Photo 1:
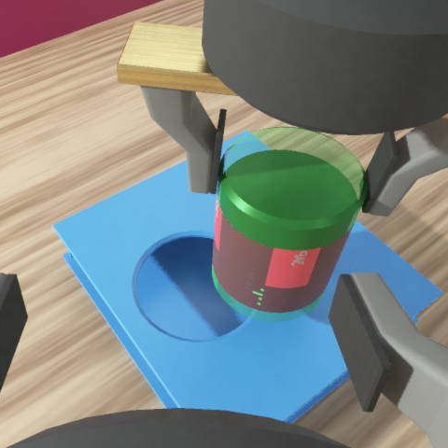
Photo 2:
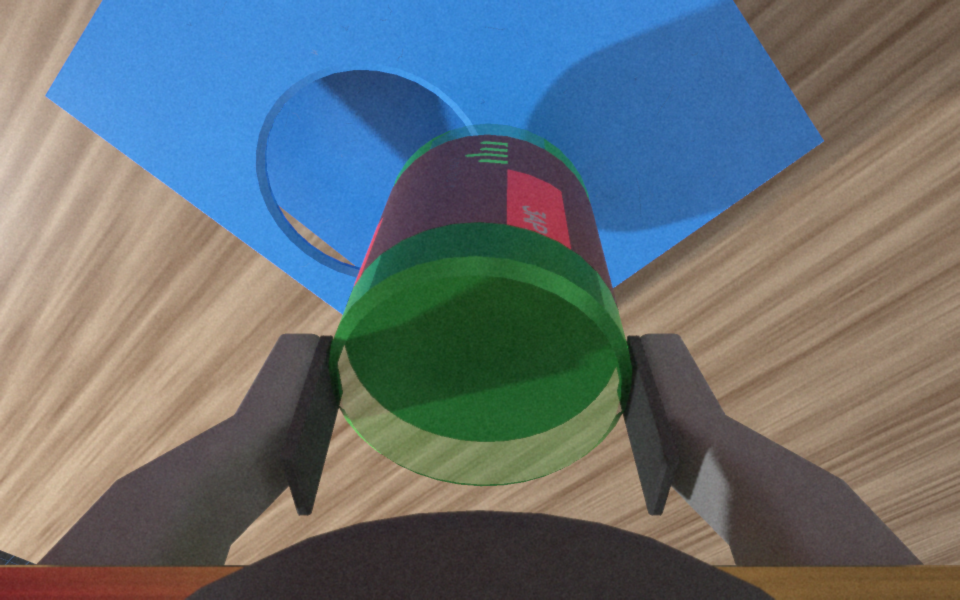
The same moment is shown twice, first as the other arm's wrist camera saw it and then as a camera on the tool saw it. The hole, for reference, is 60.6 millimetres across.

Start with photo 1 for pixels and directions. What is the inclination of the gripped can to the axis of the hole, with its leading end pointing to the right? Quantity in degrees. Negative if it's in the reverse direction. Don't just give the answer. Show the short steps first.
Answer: Leading end at (267, 274)
50 mm back along its center line: (286, 197)
If it were straight, that would be at (290, 200)
The difference has a component of 4.2 px to the left
At about 2.77 px/mm, that's 4.2 / 2.77 = 1.5 mm
Its tail end leans asin(1.5 / 50) = 2° that way, so its leading end points to the right
Answer: 2

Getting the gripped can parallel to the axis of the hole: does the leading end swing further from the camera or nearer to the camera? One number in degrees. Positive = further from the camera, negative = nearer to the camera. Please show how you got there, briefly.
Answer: If it were straight, the gripped can would be seen about 35° from end-on
It's seen about 36° from end-on
Its tail end leans 36 - 35 = 1° further from the camera, so its leading end points nearer to the camera
Answer: 1
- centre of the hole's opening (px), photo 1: (197, 281)
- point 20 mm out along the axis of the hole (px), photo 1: (199, 258)
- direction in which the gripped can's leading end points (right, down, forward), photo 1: [0.02, 0.61, 0.79]
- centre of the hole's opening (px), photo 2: (374, 184)
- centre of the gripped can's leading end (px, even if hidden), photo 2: (489, 220)
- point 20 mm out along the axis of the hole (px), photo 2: (361, 218)
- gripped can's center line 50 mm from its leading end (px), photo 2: (481, 342)
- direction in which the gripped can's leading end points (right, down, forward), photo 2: [0.04, -0.56, 0.82]
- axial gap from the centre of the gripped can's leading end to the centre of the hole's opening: 17.2 mm
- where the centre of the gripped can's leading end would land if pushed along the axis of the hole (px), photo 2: (489, 190)
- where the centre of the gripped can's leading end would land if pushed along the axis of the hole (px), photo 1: (261, 293)

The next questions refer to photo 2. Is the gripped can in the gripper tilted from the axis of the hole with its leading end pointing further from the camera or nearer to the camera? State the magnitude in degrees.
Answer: further, 1°

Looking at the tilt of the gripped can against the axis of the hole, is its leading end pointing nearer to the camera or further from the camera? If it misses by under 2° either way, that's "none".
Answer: none
